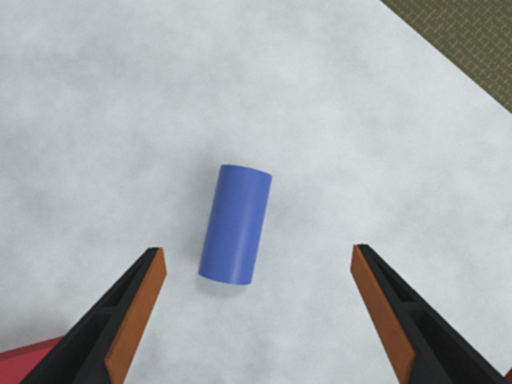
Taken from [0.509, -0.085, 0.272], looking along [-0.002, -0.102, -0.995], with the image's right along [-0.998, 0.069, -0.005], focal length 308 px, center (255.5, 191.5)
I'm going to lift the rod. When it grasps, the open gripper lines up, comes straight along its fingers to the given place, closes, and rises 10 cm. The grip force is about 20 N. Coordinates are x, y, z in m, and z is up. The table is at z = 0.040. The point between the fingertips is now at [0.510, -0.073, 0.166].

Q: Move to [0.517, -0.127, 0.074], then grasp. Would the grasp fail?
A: Yes.

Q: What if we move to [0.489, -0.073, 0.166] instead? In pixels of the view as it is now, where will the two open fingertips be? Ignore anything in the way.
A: [228, 256] and [414, 253]

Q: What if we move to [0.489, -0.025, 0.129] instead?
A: [241, 356] and [383, 354]
